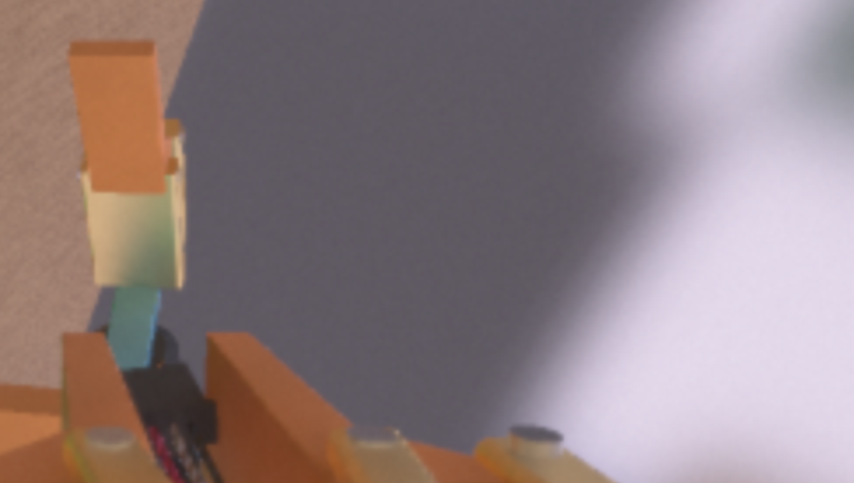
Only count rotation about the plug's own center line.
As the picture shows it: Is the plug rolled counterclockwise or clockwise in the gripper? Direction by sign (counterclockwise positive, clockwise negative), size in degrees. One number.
8
